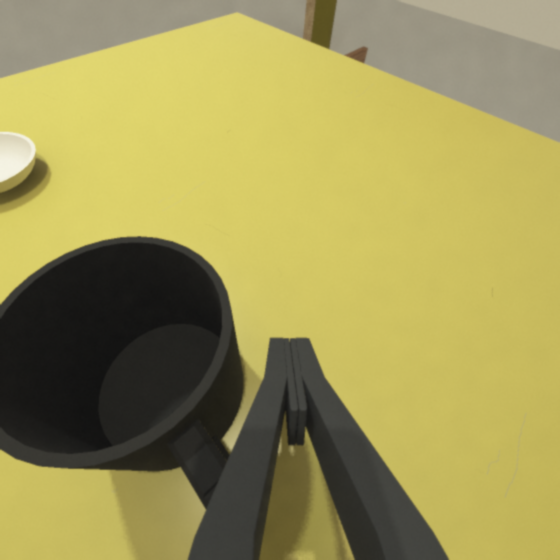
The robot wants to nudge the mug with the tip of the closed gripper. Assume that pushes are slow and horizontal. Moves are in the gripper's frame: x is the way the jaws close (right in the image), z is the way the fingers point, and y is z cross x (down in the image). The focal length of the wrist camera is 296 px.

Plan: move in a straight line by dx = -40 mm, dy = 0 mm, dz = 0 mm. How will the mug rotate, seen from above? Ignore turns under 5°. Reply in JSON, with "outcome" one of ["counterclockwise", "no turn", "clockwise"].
{"outcome": "no turn"}

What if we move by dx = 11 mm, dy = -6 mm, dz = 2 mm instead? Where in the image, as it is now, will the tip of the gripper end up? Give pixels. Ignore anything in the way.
[316, 338]

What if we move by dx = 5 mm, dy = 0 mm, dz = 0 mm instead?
[300, 352]

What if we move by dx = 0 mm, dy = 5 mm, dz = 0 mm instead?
[288, 363]
